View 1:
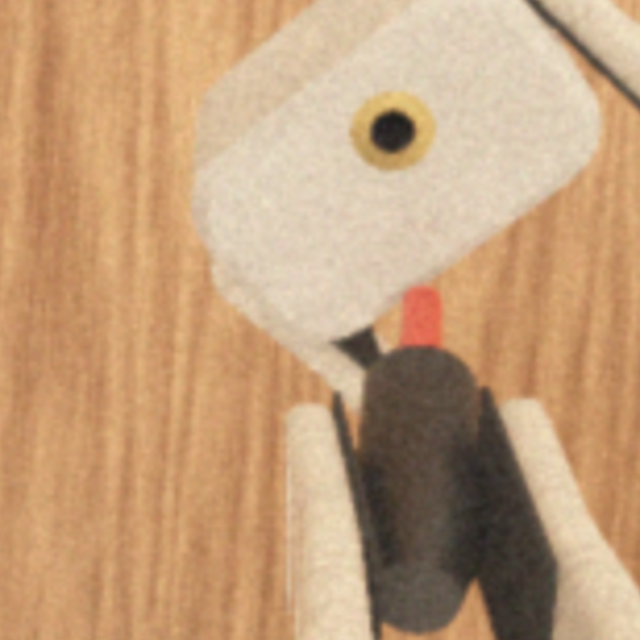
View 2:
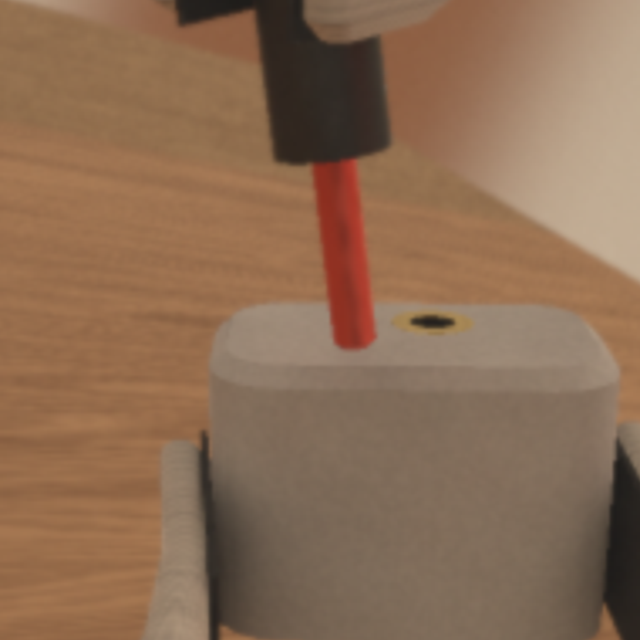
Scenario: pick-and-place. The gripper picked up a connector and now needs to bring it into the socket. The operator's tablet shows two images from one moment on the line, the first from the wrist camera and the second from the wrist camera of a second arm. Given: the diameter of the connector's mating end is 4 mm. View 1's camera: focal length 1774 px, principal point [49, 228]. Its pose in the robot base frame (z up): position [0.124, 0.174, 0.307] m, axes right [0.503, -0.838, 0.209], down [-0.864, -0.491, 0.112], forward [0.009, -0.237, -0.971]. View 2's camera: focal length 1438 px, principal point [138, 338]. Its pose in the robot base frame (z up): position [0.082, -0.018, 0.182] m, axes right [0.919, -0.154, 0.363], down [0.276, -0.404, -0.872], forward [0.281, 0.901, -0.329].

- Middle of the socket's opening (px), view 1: [392, 131]
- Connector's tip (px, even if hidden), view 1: [422, 300]
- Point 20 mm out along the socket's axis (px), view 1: [412, 205]
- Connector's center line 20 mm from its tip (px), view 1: [419, 406]
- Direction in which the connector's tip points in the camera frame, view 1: [0.19, -0.44, 0.88]
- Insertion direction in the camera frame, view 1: [0.09, -0.37, 0.92]
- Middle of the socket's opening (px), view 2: [432, 322]
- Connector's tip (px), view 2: [355, 345]
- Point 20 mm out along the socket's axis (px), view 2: [439, 124]
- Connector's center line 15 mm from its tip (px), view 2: [336, 185]
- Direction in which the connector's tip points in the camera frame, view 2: [0.16, 0.95, 0.28]
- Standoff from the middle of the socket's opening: 2.3 mm
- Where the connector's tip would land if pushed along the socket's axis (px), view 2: [355, 369]
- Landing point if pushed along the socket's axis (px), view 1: [419, 290]
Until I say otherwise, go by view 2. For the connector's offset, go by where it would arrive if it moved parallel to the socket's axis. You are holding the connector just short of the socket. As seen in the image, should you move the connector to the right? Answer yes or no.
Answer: Yes
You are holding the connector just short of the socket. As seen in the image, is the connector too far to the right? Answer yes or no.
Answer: No
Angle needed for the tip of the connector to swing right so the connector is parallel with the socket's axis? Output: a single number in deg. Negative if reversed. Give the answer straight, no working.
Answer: -7
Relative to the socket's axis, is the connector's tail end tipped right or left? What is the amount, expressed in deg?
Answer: 7 degrees left
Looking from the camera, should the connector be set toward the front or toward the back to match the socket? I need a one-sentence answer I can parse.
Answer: It should be set toward the back.
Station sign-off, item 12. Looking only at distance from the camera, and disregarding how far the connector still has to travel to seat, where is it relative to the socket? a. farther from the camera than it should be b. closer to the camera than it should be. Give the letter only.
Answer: b
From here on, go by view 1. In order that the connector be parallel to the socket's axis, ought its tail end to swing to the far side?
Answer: No
